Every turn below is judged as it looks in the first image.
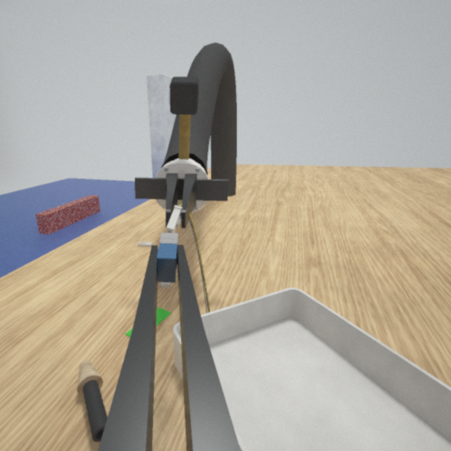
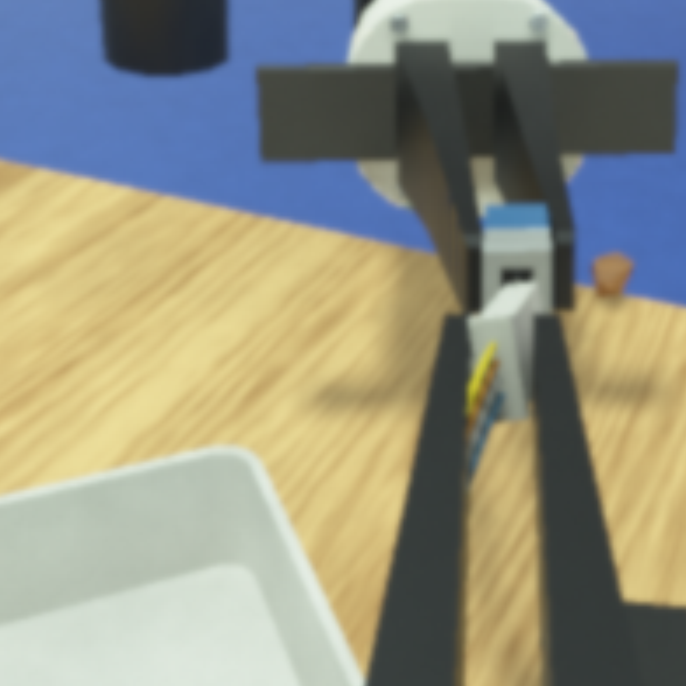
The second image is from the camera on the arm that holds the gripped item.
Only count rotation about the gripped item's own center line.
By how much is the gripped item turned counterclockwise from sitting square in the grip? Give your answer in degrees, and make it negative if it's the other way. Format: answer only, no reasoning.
-10

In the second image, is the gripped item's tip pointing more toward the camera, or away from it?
away

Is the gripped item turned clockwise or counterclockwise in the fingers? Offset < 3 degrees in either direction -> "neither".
clockwise
